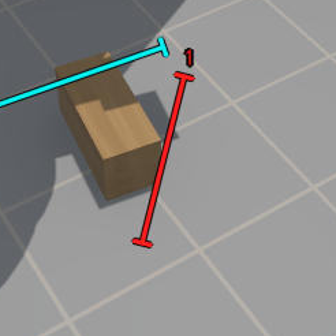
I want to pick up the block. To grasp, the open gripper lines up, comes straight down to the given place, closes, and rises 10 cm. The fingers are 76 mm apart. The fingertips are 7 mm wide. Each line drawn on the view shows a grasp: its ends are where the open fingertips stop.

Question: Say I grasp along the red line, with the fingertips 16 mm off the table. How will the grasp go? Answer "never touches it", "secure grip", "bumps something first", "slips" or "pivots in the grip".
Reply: slips
